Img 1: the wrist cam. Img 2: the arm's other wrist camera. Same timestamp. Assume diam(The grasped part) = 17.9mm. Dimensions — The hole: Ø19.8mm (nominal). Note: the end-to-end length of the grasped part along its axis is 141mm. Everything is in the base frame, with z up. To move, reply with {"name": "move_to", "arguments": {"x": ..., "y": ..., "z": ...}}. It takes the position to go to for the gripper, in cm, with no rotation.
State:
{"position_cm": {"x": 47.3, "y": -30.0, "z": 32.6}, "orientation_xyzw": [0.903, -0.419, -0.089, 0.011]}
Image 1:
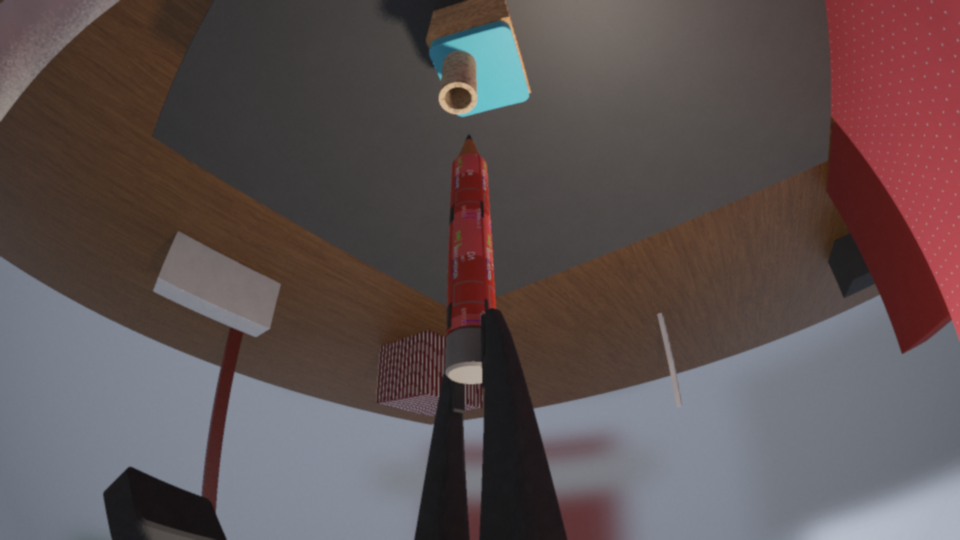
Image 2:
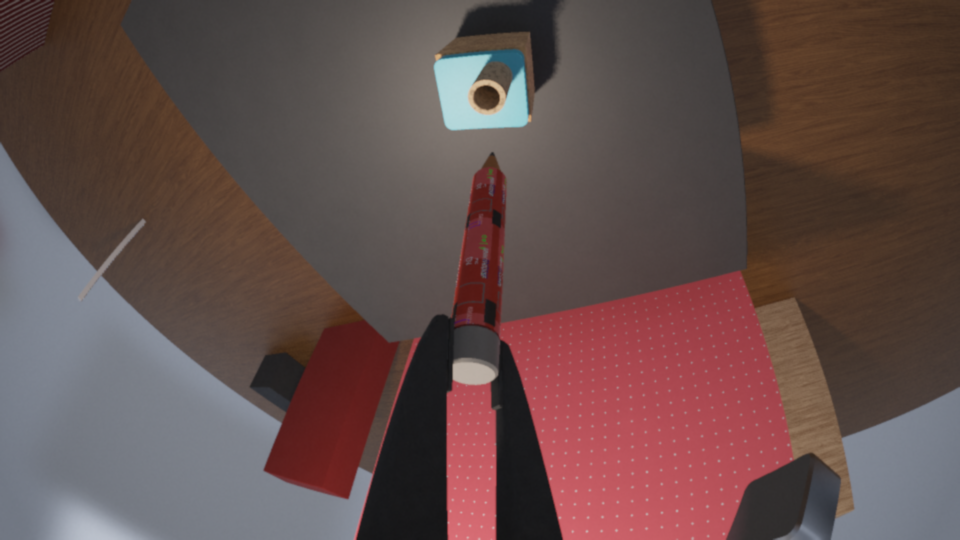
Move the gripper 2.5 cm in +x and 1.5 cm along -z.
{"name": "move_to", "arguments": {"x": 49.8, "y": -30.0, "z": 31.1}}

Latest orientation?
[0.903, -0.419, -0.089, 0.011]
